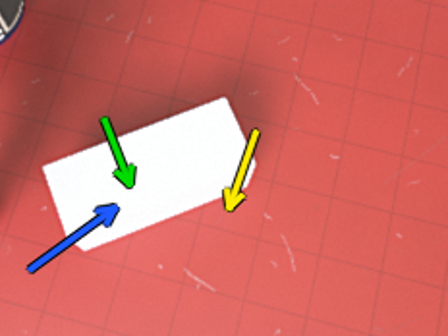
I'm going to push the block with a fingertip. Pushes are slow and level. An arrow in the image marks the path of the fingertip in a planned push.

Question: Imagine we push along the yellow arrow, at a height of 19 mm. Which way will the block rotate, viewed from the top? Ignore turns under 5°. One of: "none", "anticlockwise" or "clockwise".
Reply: clockwise
